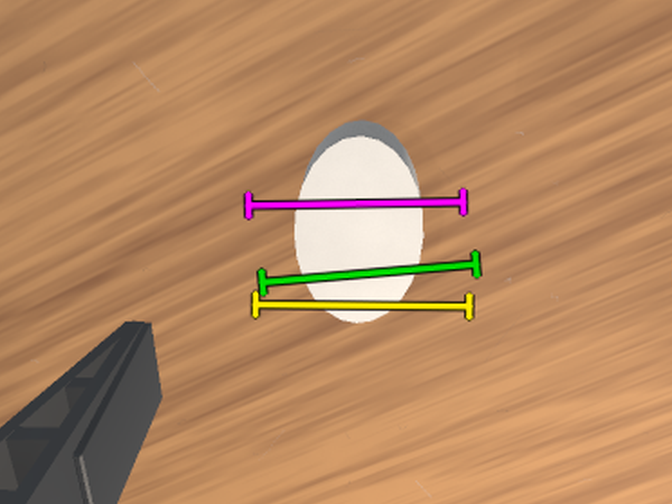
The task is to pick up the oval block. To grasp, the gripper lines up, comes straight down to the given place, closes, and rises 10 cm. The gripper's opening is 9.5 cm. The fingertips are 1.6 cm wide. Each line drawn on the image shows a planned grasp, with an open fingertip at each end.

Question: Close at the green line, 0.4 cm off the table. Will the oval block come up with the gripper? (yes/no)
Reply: yes
